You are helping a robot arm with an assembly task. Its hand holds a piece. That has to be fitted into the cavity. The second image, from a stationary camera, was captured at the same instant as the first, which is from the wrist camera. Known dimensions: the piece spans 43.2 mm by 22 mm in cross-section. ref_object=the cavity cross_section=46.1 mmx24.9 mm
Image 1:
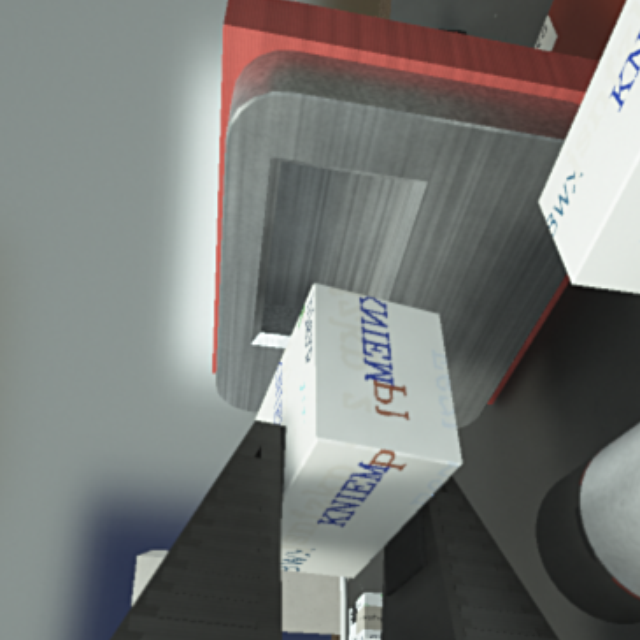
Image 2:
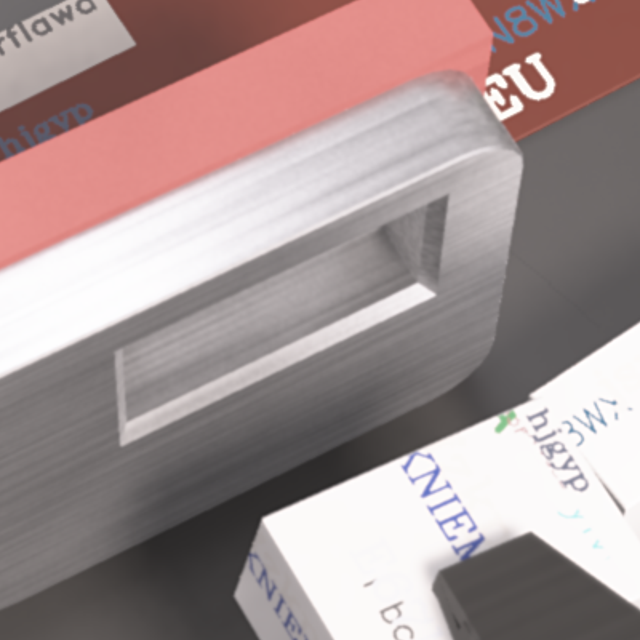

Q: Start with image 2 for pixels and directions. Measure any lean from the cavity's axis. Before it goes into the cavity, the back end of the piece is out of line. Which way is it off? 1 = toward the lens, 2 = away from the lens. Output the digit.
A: 2
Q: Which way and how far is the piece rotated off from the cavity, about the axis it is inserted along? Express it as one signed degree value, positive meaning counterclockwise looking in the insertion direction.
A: -9.6°
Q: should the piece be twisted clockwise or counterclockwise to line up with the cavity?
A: counterclockwise
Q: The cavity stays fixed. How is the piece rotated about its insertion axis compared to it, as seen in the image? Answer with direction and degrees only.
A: clockwise 9.6 degrees
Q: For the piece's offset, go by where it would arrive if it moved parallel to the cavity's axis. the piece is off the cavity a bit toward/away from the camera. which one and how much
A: away, 1.4 mm
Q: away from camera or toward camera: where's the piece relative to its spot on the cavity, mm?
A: away from camera, 1.4 mm
